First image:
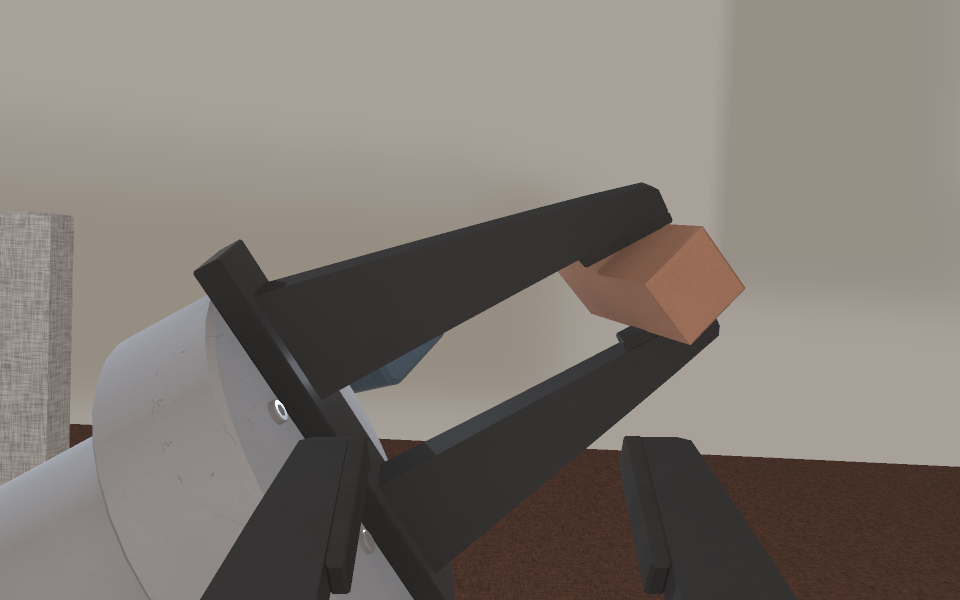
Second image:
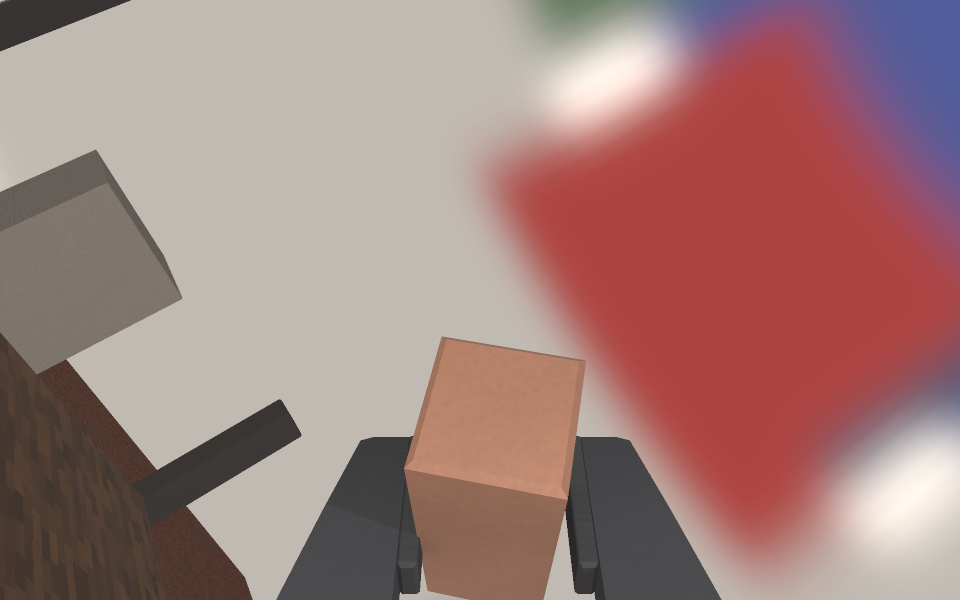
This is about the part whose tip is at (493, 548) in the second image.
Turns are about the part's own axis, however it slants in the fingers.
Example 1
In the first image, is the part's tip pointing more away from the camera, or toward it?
toward
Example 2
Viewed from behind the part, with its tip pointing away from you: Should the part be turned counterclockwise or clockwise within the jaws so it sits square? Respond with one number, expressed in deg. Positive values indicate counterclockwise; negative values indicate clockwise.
11
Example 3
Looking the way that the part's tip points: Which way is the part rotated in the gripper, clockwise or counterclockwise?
clockwise
